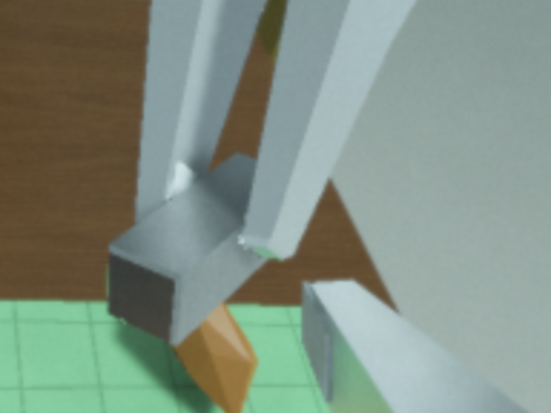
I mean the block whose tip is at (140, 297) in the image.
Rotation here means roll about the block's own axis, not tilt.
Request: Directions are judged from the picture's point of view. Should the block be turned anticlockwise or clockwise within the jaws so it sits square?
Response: Anticlockwise
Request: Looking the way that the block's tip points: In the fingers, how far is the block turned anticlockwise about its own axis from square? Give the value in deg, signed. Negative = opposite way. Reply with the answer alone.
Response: 15
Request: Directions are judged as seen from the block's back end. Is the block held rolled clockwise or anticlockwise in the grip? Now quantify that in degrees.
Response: Anticlockwise, 15°
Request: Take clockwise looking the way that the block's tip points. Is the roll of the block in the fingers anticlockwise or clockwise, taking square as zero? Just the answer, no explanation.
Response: Anticlockwise
